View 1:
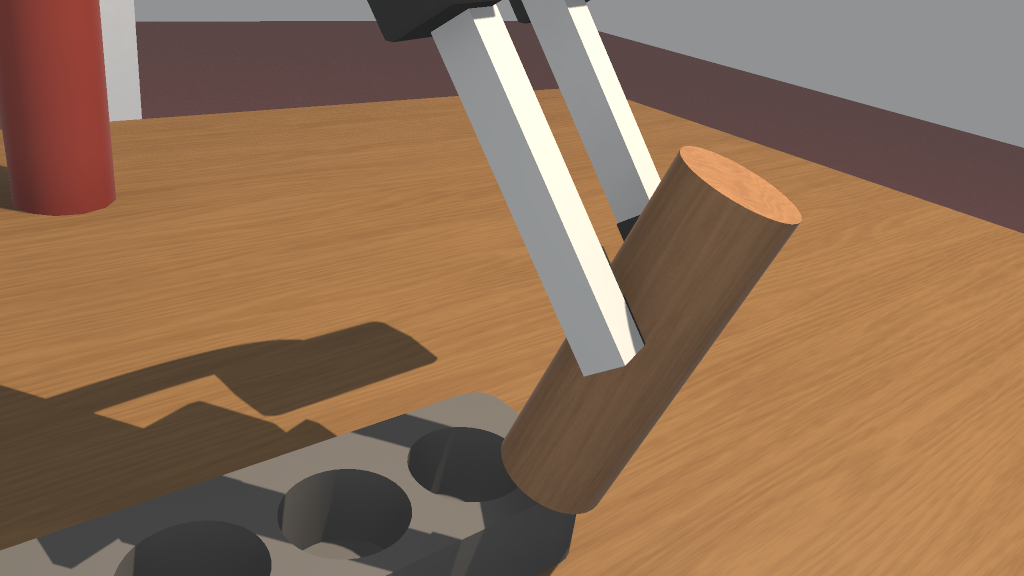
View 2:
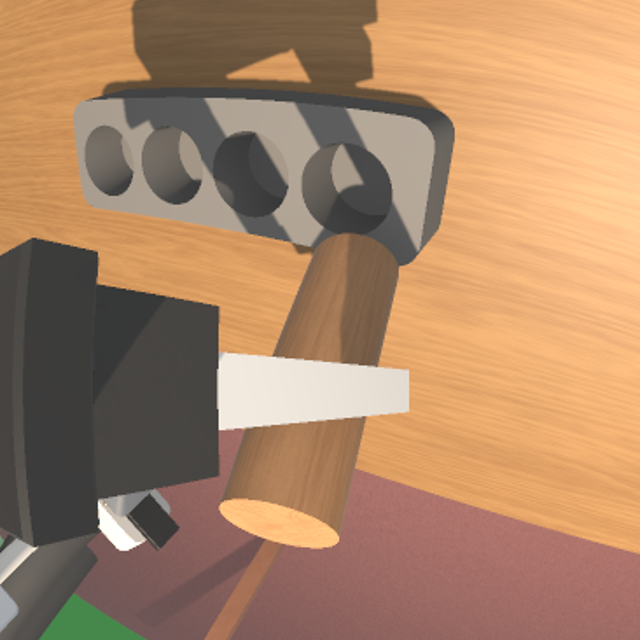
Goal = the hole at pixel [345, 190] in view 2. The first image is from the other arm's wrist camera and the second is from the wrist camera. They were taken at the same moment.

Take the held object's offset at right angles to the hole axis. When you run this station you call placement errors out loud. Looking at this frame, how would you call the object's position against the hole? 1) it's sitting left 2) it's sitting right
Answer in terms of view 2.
2
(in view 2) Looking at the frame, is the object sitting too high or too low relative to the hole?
Too low
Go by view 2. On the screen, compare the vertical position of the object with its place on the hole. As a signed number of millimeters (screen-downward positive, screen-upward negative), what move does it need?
-25.7 mm
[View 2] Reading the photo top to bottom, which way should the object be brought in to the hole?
Toward the top
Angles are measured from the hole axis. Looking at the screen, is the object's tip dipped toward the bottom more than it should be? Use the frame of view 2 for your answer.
No
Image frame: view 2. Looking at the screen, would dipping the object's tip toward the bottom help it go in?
Yes
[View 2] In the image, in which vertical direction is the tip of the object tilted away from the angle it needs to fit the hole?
Up
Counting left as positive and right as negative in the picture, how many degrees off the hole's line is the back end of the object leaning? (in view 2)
-9.0°
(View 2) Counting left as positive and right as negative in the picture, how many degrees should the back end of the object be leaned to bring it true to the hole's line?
9.0°
